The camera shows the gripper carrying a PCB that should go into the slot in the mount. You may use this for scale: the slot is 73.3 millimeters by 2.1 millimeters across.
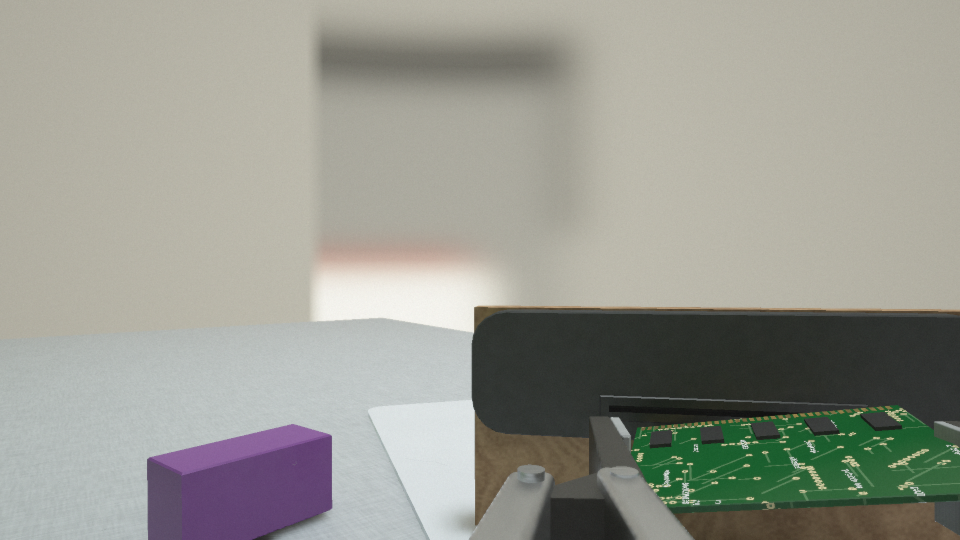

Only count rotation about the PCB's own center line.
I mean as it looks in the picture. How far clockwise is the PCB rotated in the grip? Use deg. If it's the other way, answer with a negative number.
-9.8
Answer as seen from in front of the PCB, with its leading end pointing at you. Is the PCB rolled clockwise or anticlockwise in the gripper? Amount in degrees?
Clockwise, 9.8 degrees
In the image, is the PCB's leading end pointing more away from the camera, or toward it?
Away
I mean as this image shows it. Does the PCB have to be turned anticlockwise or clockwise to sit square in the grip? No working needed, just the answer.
Clockwise
